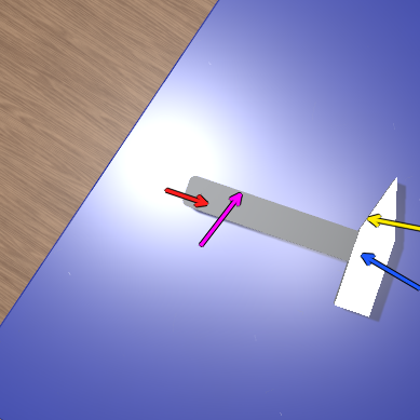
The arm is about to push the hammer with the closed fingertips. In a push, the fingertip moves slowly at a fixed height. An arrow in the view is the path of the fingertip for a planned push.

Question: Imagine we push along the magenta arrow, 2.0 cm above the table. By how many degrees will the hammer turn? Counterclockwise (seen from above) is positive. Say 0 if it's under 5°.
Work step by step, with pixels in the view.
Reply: The push goes from (201, 244) to (239, 194).
In the view, it goes mostly up.
The center of mass is at (360, 253).
The push's line passes left of the center of mass.
Pushing up, left of the center of mass, turns it clockwise.
Answer: -13
